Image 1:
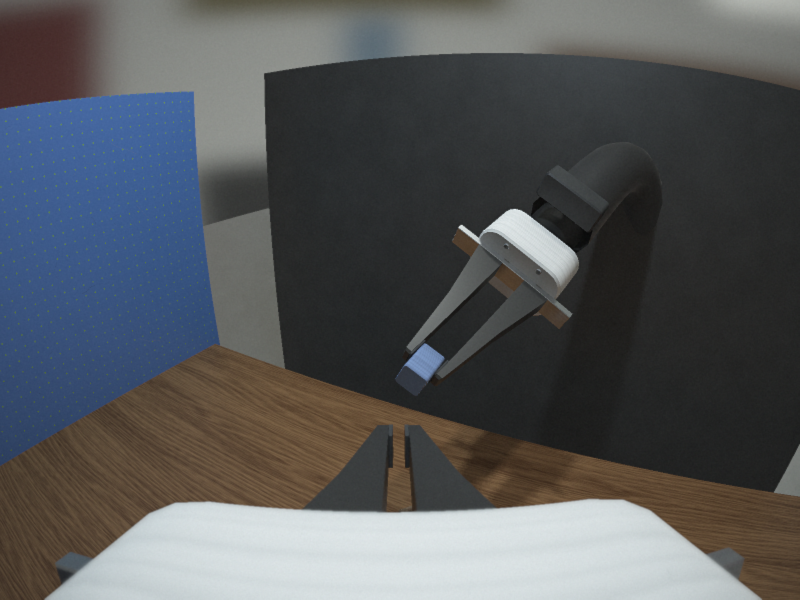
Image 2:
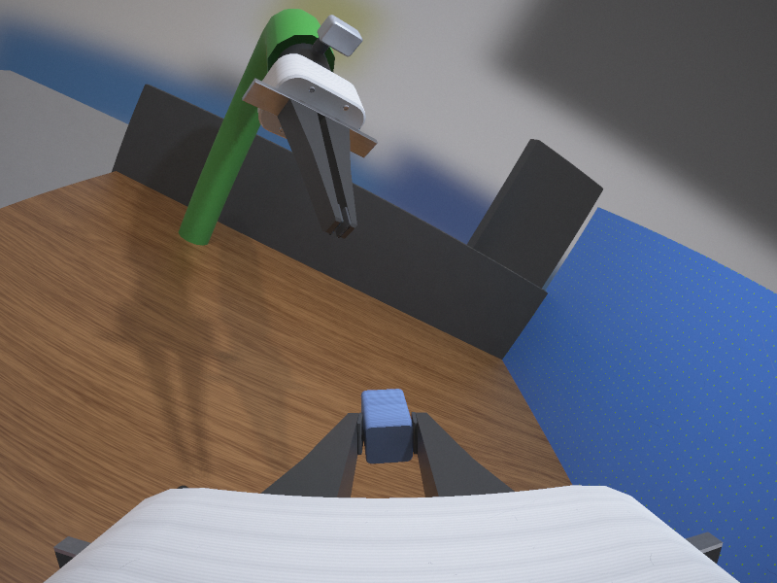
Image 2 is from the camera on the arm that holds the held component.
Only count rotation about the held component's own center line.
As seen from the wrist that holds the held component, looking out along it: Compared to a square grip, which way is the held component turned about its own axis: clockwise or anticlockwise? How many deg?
0°
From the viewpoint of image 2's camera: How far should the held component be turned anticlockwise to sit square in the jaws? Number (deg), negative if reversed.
0
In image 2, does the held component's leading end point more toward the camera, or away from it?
away
